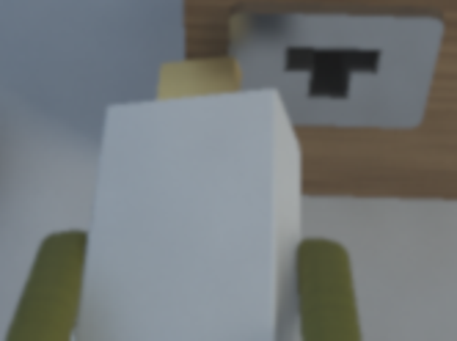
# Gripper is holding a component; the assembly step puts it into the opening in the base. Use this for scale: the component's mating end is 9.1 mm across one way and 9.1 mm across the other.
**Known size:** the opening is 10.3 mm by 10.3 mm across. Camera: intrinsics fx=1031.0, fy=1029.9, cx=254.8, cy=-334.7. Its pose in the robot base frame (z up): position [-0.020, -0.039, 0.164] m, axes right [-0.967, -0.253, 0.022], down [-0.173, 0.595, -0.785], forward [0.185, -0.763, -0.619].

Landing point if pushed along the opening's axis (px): (208, 69)
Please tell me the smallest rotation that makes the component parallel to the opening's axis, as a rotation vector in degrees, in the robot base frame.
[0, 0, 0]
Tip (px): (207, 78)
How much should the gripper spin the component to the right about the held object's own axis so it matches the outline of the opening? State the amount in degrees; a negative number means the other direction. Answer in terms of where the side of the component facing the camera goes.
14
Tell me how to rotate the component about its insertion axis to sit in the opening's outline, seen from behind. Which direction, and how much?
Clockwise, 14 degrees
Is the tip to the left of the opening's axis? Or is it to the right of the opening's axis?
Left
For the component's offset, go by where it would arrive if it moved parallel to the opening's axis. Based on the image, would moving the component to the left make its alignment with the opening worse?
Yes
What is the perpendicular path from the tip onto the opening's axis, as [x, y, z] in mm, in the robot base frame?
[-14.4, -3.4, -0.1]
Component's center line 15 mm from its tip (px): (200, 207)
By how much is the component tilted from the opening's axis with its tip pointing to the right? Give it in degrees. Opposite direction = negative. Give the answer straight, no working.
0
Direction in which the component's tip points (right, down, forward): [0.02, -0.61, 0.79]
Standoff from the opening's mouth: 1.2 mm
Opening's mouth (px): (330, 73)
